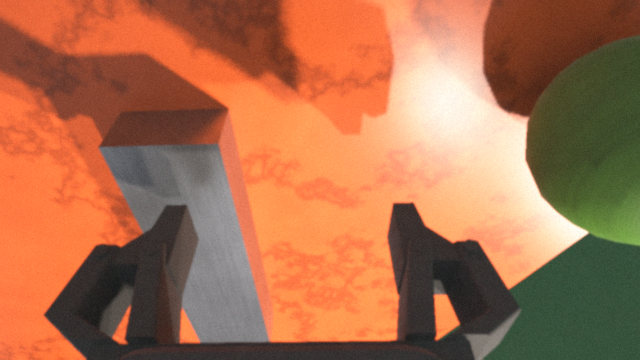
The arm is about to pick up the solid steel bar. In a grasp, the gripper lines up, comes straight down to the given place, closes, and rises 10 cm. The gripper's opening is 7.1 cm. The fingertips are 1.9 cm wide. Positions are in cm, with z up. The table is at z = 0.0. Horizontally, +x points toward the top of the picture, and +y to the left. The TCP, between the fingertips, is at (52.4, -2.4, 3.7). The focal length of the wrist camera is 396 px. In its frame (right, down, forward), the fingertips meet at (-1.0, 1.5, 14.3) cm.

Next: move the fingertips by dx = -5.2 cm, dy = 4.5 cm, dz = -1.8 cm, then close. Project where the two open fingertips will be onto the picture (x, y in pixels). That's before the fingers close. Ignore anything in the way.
(132, 265) and (279, 263)

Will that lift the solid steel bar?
Yes
